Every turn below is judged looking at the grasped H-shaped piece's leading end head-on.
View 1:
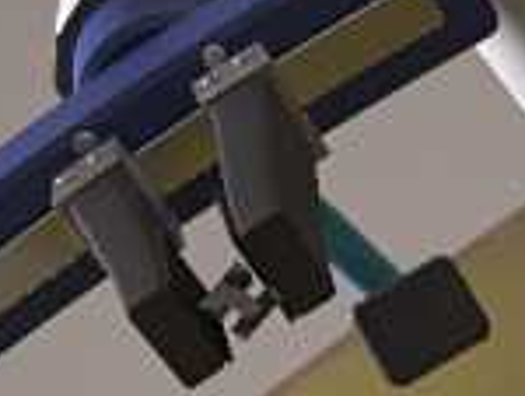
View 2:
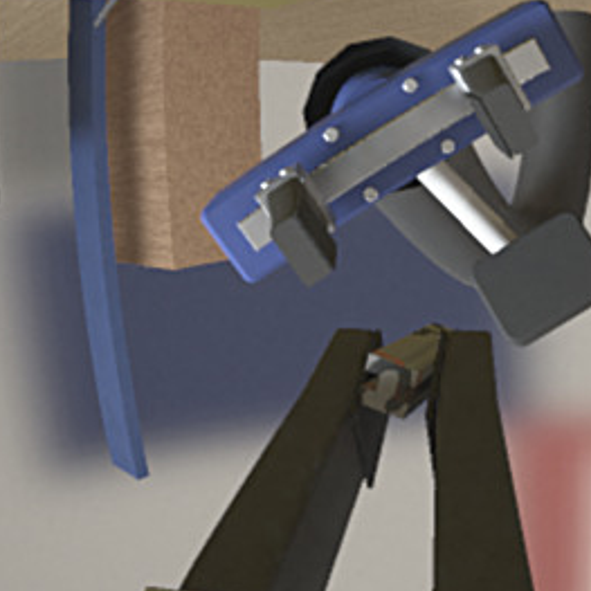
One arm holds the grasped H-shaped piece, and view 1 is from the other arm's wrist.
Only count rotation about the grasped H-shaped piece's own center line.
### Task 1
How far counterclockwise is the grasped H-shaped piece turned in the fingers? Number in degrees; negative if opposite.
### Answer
+18

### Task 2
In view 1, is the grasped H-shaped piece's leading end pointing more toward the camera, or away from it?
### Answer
Toward

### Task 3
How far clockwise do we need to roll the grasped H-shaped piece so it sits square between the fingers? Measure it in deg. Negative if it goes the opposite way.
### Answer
+18
